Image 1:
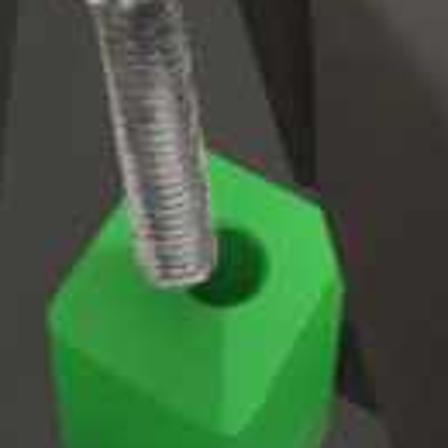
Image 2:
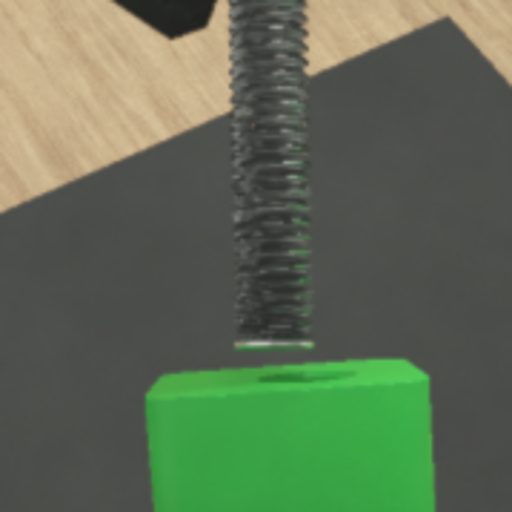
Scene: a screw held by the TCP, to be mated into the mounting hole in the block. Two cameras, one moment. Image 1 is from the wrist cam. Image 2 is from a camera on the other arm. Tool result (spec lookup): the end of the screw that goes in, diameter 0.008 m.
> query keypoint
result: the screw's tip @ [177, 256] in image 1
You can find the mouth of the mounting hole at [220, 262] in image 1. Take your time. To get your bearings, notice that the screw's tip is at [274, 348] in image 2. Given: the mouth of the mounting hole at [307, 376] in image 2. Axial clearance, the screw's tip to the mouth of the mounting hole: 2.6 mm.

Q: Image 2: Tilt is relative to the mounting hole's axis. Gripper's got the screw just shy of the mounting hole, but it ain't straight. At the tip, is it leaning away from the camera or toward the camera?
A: Toward
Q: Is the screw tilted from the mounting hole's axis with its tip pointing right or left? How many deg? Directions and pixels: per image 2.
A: left, 3°
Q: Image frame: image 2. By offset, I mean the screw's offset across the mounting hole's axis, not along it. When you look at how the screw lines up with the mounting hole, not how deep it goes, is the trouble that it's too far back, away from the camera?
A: Yes
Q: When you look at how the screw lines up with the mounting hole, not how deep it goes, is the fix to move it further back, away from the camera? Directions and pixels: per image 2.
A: No
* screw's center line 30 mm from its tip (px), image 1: [142, 30]
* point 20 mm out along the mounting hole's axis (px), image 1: [221, 140]
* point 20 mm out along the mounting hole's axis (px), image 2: [293, 161]
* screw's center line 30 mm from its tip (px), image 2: [268, 38]
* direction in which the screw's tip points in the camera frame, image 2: [0.02, 1.00, 0.01]
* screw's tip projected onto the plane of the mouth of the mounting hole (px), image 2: [275, 375]
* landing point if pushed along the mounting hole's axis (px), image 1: [177, 270]
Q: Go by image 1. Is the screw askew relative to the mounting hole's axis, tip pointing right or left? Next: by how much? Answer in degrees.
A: right, 5°
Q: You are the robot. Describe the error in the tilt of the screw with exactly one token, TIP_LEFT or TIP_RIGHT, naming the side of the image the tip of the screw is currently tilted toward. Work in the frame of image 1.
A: TIP_RIGHT
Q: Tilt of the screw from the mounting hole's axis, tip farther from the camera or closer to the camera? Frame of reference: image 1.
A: closer
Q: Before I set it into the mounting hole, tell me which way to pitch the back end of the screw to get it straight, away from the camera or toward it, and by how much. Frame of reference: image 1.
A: Toward the camera by 6°
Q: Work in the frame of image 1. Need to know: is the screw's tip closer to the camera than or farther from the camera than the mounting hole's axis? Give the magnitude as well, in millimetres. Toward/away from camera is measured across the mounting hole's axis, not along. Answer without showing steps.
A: closer, 1.0 mm
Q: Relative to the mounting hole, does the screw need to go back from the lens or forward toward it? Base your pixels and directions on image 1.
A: Back from the lens, 1.0 mm.
